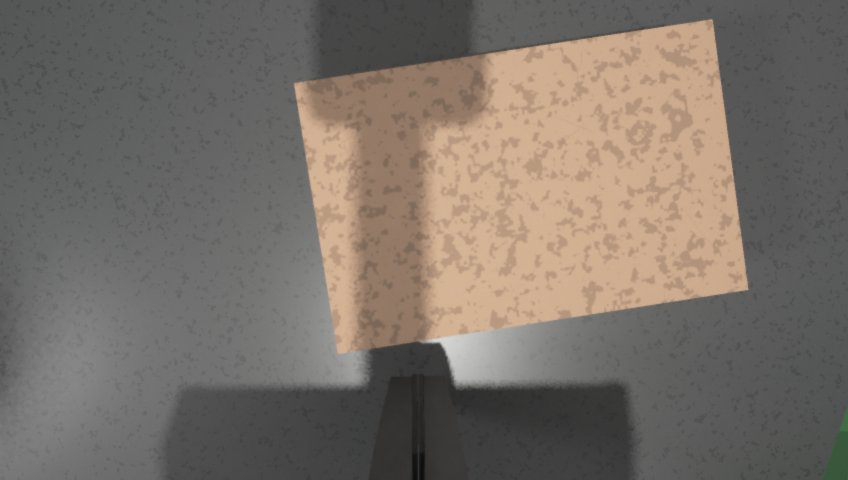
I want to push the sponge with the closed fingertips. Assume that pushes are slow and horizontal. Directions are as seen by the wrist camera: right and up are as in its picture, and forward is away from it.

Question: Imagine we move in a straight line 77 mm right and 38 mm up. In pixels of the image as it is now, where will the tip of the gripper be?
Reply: [713, 254]

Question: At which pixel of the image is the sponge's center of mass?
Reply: [513, 190]

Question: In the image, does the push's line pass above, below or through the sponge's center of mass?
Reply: Below it

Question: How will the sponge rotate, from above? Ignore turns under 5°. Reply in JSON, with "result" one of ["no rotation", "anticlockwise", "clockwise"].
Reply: {"result": "anticlockwise"}

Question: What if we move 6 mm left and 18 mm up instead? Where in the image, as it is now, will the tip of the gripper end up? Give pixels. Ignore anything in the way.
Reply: [394, 330]

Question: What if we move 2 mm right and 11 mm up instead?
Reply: [426, 355]

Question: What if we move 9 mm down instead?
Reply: [418, 434]

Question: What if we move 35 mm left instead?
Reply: [285, 399]

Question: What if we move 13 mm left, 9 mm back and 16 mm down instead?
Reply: [366, 474]
